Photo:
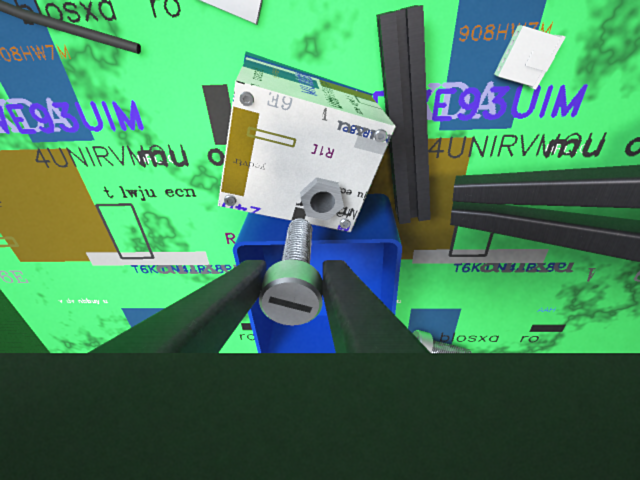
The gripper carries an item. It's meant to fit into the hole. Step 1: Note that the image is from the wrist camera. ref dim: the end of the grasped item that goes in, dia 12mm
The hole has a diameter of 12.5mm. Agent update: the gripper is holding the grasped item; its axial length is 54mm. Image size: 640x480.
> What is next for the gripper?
Swing the item's tail end 6° right and 6° to the far side, pivoting on its tip. Shift the item 13 mm right and 8 mm to the near side. Then slide it straight in.
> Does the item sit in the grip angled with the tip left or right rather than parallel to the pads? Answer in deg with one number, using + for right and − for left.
1
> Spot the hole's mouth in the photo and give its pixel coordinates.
(322, 202)
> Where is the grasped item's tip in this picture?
(300, 228)
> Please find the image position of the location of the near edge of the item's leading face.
(298, 218)
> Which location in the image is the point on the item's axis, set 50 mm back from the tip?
(291, 297)
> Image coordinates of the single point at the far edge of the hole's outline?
(323, 212)
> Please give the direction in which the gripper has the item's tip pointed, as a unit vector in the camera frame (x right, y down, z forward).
[0.02, -0.53, 0.85]
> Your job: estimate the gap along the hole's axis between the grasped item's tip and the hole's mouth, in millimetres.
9 mm
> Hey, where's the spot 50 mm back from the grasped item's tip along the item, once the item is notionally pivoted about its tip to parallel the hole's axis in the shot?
(306, 305)
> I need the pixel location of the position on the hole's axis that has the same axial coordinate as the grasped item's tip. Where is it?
(324, 212)
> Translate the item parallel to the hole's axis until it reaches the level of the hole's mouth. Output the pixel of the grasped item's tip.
(299, 218)
